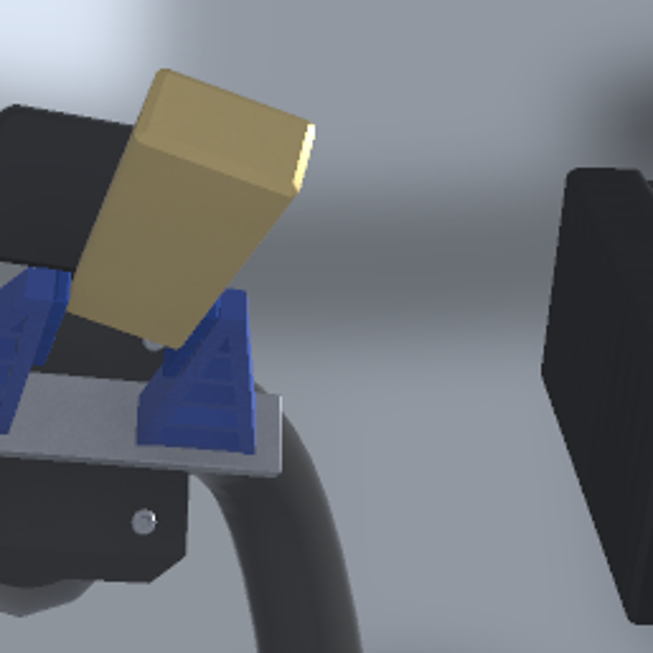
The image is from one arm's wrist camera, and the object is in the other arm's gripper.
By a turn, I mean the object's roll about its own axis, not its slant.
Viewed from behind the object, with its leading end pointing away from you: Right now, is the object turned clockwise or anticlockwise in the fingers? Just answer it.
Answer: Anticlockwise
